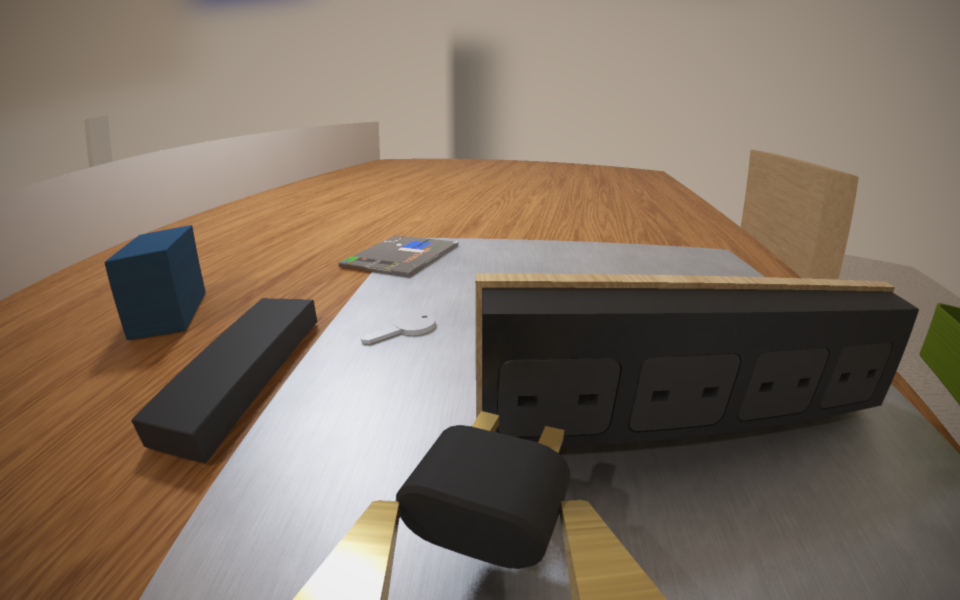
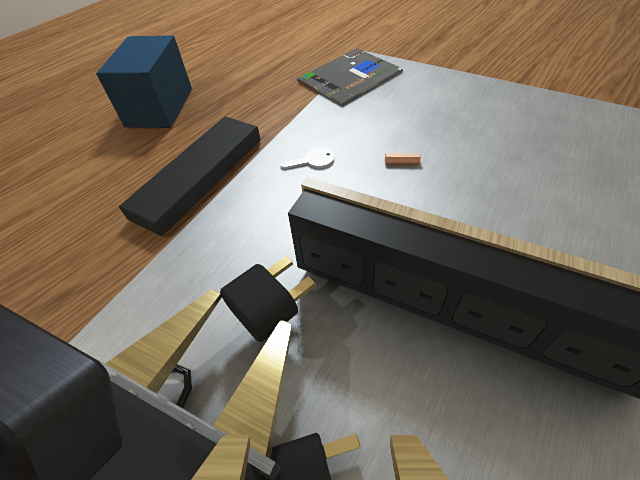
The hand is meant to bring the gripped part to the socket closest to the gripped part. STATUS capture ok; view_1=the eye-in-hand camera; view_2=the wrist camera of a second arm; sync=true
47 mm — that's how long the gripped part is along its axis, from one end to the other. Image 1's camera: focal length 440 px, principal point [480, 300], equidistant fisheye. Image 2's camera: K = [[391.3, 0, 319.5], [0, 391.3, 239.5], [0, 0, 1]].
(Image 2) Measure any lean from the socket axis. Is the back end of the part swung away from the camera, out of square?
Yes

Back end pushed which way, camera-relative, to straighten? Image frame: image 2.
Toward the camera.

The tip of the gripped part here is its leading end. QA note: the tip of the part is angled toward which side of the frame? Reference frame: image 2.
Right

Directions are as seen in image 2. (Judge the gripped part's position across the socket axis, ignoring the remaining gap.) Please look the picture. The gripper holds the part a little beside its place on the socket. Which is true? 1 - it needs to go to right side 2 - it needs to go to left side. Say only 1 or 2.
1

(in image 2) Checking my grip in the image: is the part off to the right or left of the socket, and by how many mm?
Left, 13.6 mm

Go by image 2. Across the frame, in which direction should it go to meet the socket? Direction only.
right
